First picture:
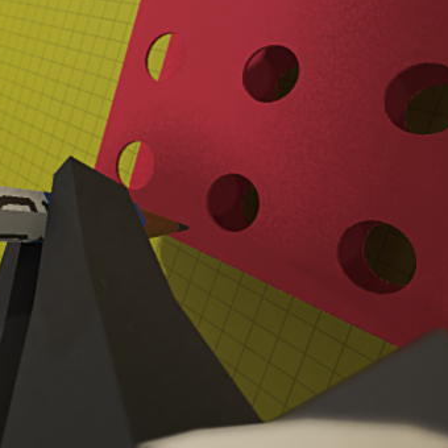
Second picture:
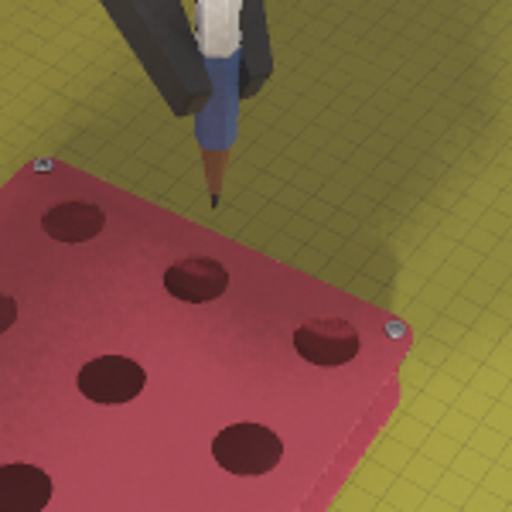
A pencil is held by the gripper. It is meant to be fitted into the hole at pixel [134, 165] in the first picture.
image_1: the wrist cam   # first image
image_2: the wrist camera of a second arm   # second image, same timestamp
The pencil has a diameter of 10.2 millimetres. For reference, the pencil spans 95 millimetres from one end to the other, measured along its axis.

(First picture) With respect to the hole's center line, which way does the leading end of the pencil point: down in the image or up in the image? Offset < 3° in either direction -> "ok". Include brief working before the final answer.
Leading end at [187, 227]
50 mm back along its center line: [43, 217]
If it were straight, that would be at [43, 228]
The difference has a component of 10.6 px up in the image
At about 5.33 px/mm, that's 10.6 / 5.33 = 2.0 mm
Its rear end leans asin(2.0 / 50) = 2° that way, so its leading end points down in the image
=> ok
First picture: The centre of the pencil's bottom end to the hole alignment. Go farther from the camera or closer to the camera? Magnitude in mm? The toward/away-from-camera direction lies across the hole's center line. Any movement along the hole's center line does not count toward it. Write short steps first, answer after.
The first picture: leading end at [187, 227], hole at [134, 165]
The second picture: leading end at [214, 207], hole at [326, 340]
Let g be the gap along the axis, d the offset away from the first picture's camera, and s the offset downward in the first picture
s ≈ 17.3 mm
In the first picture it looks -16.2 mm out along the axis: 0.63 g + 0.77 d - 0.06 s = -16.2
In the second picture it looks -32.3 mm across the axis (right is positive): 0.99 d + 0.15 s = -32.3
Solving: g = 19.0 mm, d = -35.2 mm
=> 35.2 mm farther
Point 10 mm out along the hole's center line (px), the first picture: [115, 162]
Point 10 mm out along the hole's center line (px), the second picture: [330, 314]
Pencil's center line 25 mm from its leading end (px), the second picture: [215, 134]
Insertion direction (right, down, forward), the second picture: [-0.03, 0.59, 0.81]
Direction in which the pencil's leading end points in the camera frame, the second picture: [-0.03, 0.56, 0.83]
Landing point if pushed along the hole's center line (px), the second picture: [213, 260]
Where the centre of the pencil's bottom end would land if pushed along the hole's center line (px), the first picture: [222, 227]
